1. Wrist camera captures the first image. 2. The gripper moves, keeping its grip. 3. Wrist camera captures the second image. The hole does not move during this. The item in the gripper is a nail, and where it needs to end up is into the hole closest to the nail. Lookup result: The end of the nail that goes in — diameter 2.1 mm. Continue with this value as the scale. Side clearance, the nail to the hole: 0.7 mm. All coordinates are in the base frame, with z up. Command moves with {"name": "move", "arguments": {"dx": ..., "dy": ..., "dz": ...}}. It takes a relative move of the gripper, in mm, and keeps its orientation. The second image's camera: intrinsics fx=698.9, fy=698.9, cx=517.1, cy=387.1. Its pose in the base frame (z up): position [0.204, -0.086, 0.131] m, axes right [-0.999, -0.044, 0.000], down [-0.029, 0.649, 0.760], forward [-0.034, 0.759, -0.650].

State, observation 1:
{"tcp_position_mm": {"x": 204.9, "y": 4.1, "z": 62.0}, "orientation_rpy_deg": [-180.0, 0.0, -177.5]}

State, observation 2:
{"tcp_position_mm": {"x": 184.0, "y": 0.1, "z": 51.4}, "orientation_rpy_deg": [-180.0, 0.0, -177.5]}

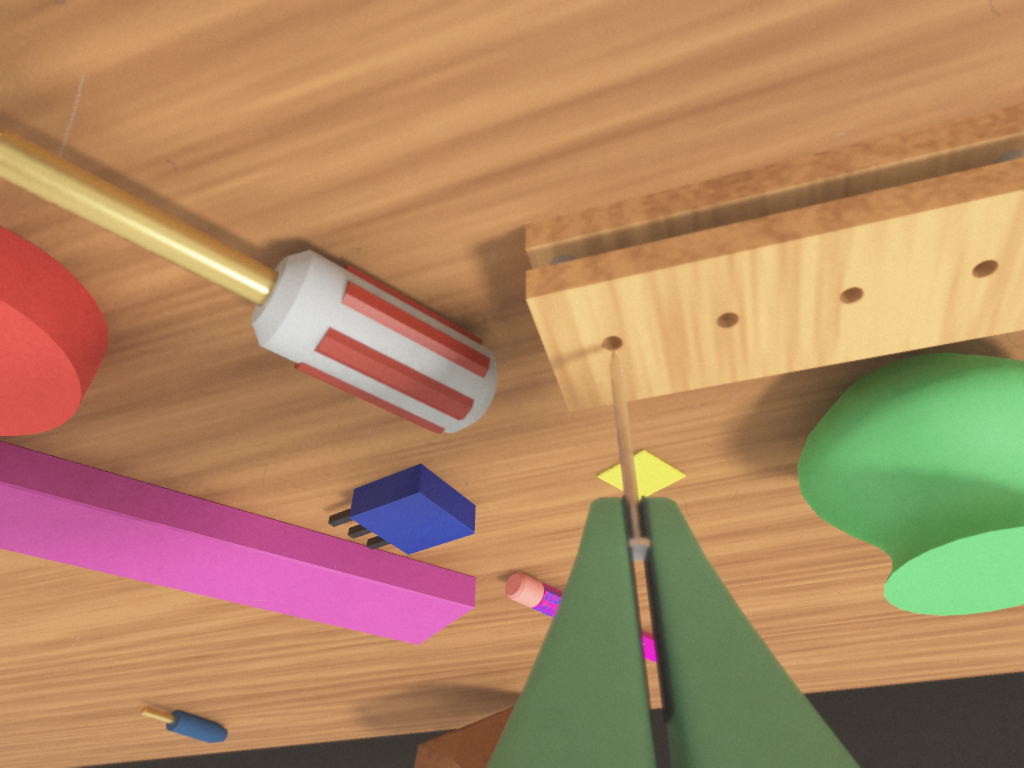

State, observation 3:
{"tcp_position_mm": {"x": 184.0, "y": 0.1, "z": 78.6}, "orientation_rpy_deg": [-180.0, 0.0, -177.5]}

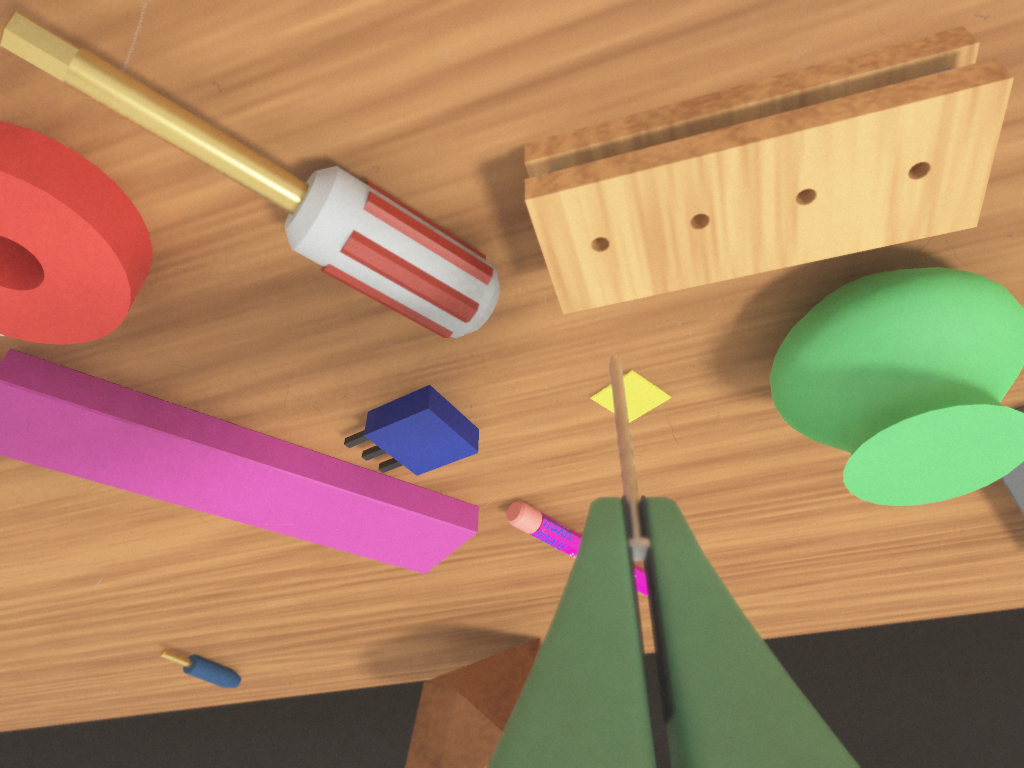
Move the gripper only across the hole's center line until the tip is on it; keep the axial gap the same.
{"name": "move", "arguments": {"dx": 0.0, "dy": 0.1, "dz": 0.0}}
